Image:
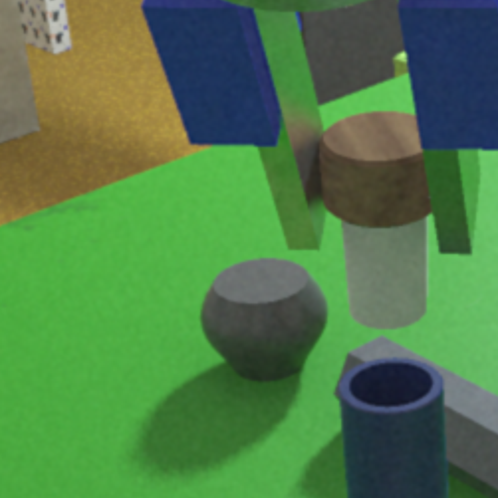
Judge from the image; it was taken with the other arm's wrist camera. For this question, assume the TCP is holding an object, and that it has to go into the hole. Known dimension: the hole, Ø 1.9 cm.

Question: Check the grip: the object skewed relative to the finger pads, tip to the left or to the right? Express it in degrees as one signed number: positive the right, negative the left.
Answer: -1
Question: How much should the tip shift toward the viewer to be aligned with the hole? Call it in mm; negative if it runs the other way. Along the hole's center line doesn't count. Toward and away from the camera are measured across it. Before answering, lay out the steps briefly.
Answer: Tip at (388, 308), hole at (390, 384)
Gap along the axis ≈ 18.0 mm
Pushed straight in, it lands at (392, 378)
Its miss has a component of 5.9 px away from the viewer
Scale that way ≈ 2.37 px/mm
Offset = 5.9 / 2.37 = 2.5 mm
Answer: 2.5
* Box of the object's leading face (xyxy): [349, 288, 426, 329]
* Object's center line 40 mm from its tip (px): (380, 145)
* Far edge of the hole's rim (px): (389, 362)
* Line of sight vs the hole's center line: 58°
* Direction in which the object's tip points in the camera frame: [0.03, 0.87, 0.50]
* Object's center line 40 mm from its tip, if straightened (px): (377, 141)
